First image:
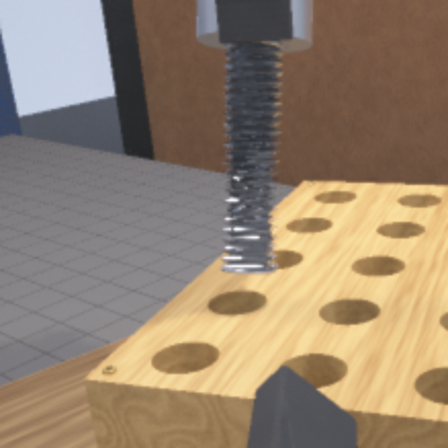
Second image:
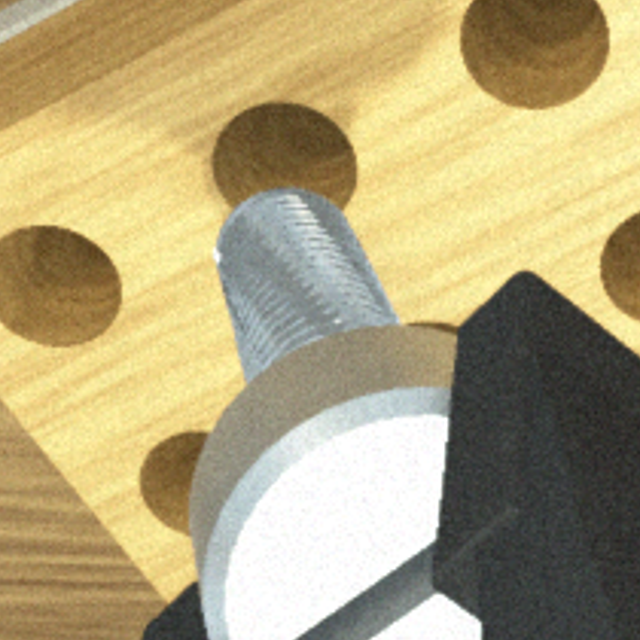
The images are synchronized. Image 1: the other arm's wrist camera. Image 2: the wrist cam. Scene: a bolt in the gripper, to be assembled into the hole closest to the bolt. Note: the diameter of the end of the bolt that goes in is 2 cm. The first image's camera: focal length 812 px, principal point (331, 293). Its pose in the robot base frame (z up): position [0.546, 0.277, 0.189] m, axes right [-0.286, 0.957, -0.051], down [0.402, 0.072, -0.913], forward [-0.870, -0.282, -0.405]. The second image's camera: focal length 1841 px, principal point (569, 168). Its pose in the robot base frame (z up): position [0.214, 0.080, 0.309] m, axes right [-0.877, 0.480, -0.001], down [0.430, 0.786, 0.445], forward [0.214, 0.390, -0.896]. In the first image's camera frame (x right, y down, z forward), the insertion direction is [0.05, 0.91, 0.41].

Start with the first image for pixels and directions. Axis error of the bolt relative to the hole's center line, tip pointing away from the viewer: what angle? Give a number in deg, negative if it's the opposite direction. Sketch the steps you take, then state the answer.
If it were straight, the bolt would be seen about 68° from end-on
It's seen about 85° from end-on
Its back end leans 85 - 68 = 17° away from the viewer, so its tip points toward the viewer
Answer: -17
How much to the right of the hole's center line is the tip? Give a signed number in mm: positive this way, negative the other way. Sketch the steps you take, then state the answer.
Tip at (248, 271), hole at (237, 302)
Gap along the axis ≈ 12.8 mm
Pushed straight in, it lands at (252, 306)
Its miss has a component of 14.4 px to the right
Scale that way ≈ 2.87 px/mm
Offset = 14.4 / 2.87 = 5.0 mm
Answer: +5.0
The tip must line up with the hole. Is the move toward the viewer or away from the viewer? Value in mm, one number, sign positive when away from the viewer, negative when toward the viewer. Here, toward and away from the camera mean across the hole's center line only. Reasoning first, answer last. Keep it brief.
The first image: tip at (248, 271), hole at (237, 302)
The second image: tip at (285, 251), hole at (285, 168)
Let g be the gap along the axis, d the offset away from the first image's camera, and s the offset to the right in the first image
s ≈ 5.0 mm
In the first image it looks 9.9 mm out along the axis: 0.91 g + 0.41 d = 9.9
In the second image it looks 11.1 mm out along the axis: 0.47 g - 0.84 d + 0.26 s = 11.1
Solving: g = 12.9 mm, d = -4.5 mm
Answer: +4.5
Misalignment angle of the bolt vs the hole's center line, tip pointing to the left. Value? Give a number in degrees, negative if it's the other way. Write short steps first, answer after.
Tip at (248, 271)
50 mm back along its center line: (252, 122)
If it were straight, that would be at (234, 125)
The difference has a component of 19.4 px to the right
At about 3.08 px/mm, that's 19.4 / 3.08 = 6.3 mm
Its back end leans asin(6.3 / 50) = 7° that way, so its tip points to the left
Answer: +7
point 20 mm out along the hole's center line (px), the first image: (231, 249)
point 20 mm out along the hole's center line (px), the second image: (264, 234)
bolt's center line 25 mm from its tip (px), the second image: (310, 316)
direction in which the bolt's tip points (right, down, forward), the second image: [-0.27, -0.29, 0.92]
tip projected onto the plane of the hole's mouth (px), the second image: (297, 208)
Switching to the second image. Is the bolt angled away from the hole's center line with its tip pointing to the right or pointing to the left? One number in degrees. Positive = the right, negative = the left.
-12
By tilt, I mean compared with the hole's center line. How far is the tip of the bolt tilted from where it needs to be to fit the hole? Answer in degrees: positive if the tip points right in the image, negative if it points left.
-12°
